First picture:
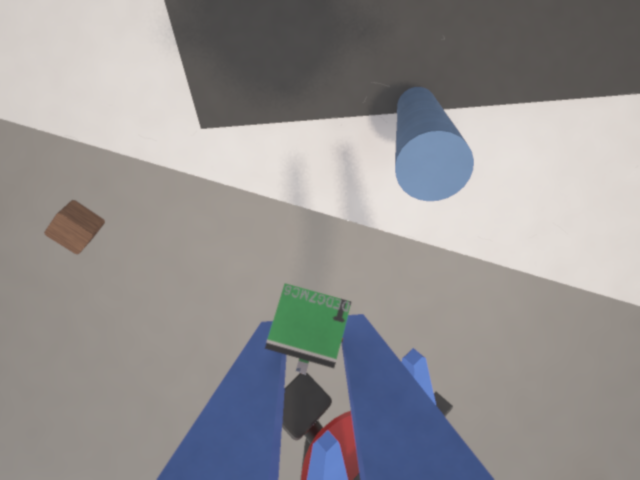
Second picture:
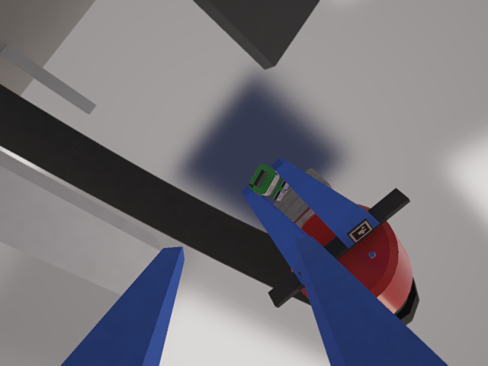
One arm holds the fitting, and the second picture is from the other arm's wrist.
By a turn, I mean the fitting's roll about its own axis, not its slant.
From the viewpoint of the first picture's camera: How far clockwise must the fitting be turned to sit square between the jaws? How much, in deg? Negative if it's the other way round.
-19.7

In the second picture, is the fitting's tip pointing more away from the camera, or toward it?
toward
